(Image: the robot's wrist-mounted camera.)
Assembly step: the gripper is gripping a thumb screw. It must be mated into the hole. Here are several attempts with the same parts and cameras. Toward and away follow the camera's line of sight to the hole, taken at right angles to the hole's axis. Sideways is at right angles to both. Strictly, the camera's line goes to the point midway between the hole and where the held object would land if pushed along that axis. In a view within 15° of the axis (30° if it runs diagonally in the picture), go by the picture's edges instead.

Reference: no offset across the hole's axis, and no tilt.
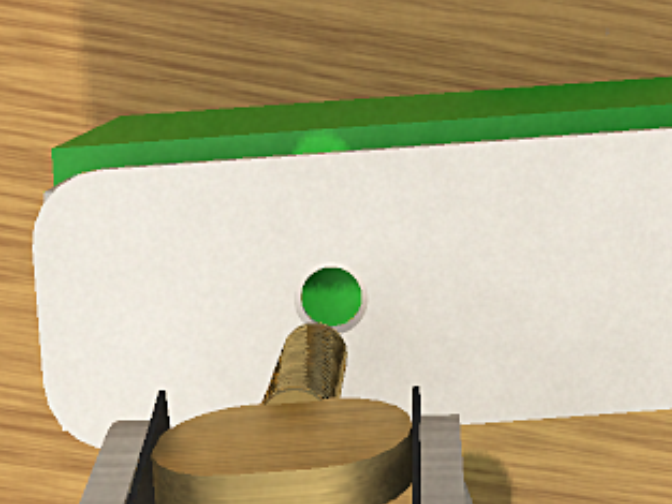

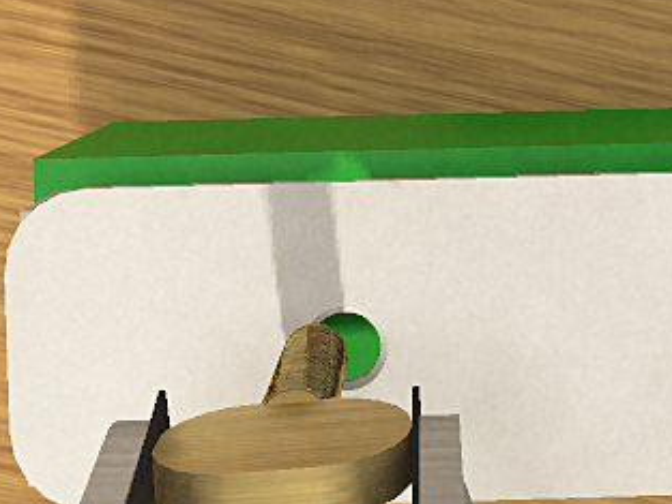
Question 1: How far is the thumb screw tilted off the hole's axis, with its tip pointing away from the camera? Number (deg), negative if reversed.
0

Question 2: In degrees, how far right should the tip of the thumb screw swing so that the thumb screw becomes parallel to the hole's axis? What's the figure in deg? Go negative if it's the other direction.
0

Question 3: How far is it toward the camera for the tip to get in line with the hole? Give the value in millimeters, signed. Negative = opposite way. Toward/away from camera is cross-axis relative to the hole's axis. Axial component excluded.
1

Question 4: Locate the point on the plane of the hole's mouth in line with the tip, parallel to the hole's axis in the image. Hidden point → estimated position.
[317, 349]

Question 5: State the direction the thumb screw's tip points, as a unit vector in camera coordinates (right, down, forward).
[-0.01, -0.02, 1.00]

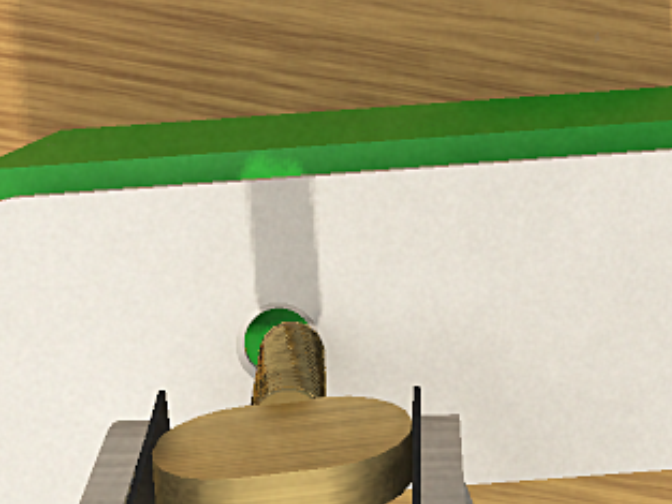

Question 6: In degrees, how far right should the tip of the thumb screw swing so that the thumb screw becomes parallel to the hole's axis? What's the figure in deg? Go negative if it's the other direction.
5

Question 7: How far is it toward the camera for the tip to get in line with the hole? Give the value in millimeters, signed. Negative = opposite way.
-1

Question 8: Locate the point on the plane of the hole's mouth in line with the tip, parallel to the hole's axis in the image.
[295, 343]

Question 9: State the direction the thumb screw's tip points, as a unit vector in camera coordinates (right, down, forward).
[-0.11, -0.04, 0.99]

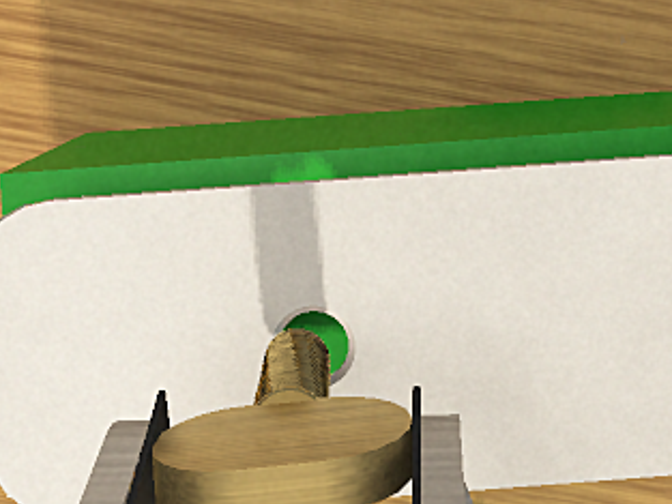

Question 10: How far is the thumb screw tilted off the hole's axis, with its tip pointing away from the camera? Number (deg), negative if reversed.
3

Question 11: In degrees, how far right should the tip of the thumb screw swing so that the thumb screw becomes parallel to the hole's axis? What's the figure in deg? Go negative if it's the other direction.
3

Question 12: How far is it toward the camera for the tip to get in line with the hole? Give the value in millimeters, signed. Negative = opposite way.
1

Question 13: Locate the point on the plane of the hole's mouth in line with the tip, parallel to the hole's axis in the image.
[300, 351]

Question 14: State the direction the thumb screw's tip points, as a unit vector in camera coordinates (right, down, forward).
[-0.09, 0.00, 1.00]

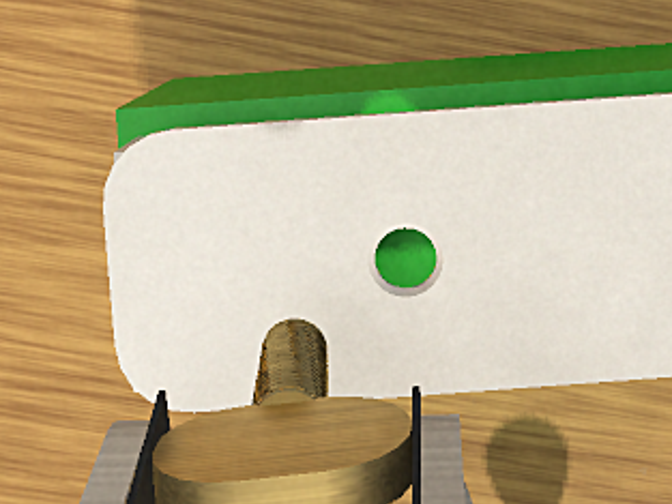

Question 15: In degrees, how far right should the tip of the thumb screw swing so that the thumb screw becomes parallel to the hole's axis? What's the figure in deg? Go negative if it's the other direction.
4

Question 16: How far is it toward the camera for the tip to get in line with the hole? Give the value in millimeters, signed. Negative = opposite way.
9

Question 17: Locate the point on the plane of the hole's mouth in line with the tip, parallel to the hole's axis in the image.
[312, 295]

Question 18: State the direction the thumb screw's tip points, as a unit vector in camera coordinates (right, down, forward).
[-0.10, -0.05, 0.99]

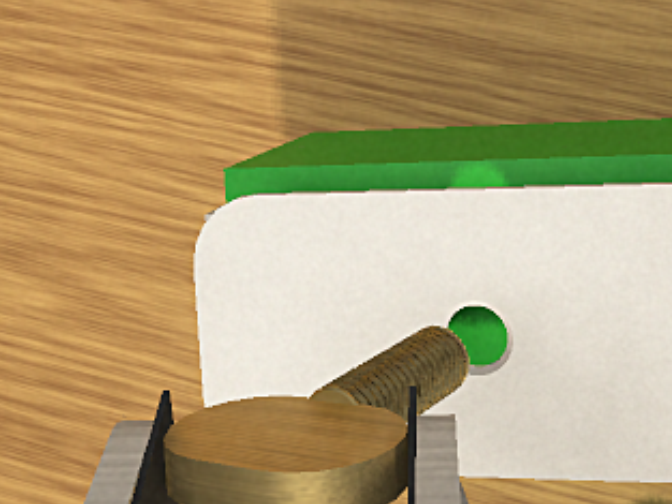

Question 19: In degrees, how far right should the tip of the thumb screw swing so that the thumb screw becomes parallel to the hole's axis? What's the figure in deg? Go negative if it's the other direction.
-15

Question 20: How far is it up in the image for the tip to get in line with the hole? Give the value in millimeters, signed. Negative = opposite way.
-6

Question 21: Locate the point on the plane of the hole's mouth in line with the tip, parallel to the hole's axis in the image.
[479, 303]

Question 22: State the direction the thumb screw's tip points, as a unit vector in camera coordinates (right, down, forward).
[0.48, -0.04, 0.88]

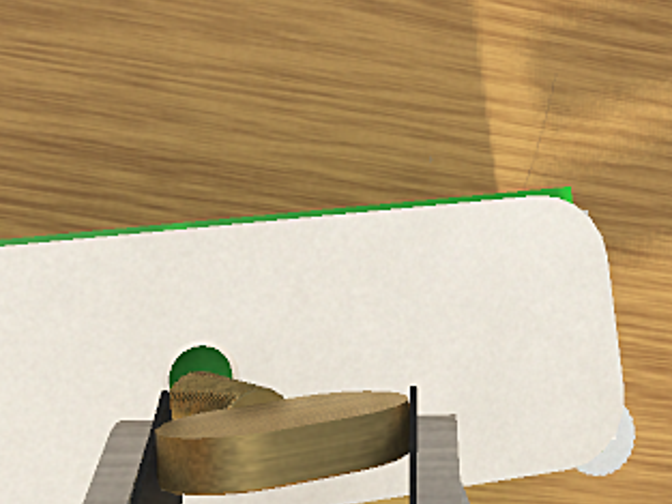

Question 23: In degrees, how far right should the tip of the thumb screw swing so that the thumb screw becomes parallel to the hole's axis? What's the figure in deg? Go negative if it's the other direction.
13

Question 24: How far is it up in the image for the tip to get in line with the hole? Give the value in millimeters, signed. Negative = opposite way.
1

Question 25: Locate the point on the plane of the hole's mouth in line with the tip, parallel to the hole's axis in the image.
[188, 386]

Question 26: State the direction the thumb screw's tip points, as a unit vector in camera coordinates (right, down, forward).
[-0.45, 0.19, 0.87]

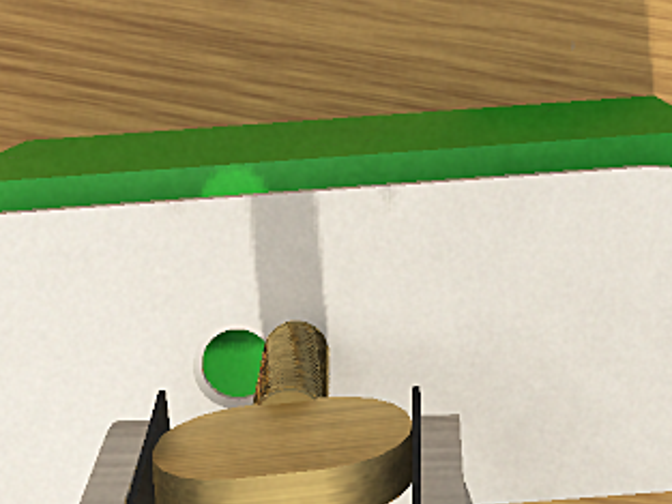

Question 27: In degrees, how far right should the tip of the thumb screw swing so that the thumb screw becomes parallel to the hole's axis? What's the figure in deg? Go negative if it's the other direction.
4

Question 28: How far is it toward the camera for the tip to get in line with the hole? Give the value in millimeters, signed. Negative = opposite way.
-5

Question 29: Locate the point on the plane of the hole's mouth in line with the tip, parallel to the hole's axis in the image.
[296, 351]

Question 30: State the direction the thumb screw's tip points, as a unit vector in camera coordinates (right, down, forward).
[-0.09, -0.04, 1.00]
